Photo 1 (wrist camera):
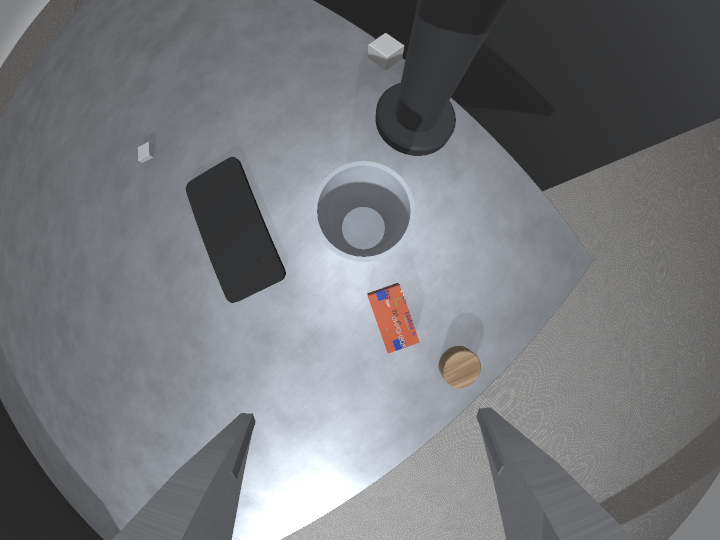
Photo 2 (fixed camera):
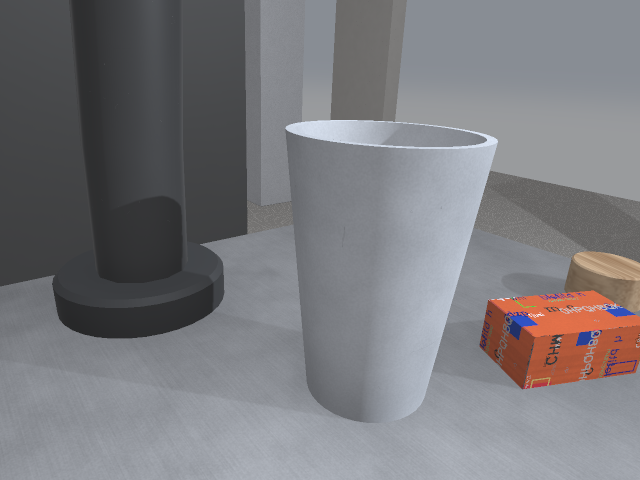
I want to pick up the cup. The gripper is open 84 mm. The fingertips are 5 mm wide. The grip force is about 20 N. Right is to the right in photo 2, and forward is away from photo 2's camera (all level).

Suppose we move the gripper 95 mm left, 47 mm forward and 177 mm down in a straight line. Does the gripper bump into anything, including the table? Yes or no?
Yes
